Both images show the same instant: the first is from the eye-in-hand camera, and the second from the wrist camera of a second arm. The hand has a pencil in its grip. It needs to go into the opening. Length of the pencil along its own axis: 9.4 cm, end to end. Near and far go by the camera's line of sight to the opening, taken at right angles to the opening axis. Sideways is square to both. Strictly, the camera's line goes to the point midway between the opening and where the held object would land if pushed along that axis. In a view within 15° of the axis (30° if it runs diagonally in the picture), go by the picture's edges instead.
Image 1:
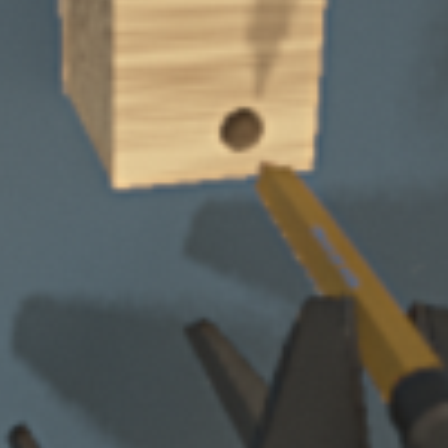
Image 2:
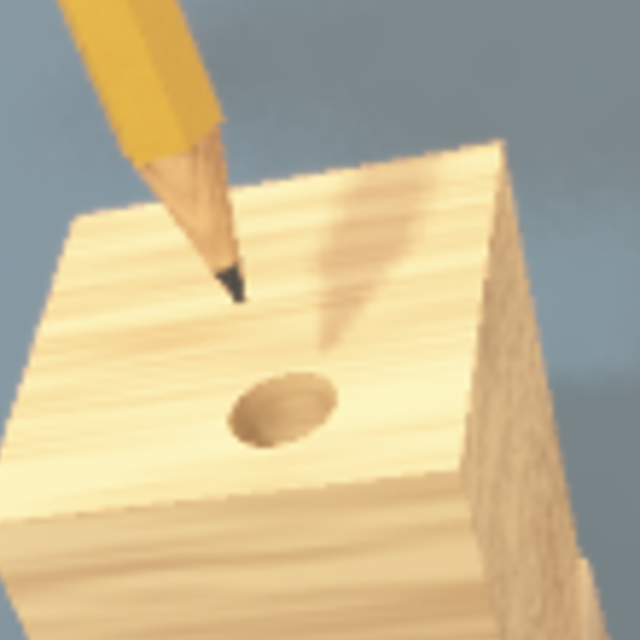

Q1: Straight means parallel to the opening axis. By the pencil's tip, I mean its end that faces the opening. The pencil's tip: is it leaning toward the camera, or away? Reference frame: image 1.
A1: away
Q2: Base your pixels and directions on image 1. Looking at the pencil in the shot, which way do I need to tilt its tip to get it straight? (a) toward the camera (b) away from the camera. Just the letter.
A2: a
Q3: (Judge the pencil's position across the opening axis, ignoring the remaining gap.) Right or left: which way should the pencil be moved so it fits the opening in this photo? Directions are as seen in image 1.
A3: right
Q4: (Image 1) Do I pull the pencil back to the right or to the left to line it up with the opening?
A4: right
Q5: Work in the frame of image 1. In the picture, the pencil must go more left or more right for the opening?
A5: More right
